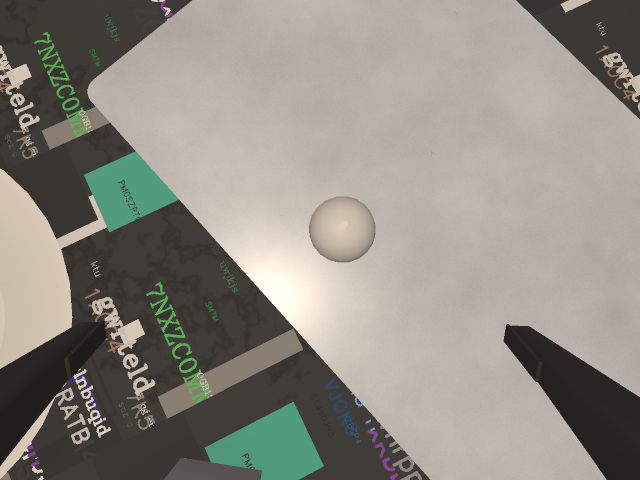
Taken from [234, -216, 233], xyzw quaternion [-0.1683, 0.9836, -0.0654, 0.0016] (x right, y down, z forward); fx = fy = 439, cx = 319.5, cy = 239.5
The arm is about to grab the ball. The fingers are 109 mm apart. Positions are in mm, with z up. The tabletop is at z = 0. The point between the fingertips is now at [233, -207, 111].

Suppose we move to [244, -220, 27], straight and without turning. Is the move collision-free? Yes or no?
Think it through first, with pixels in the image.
Path of the gripper's tip: [306, 330] to [295, 281]
Height above the table: 111 mm to 27 mm
Nothing is in the way.
Answer: Yes
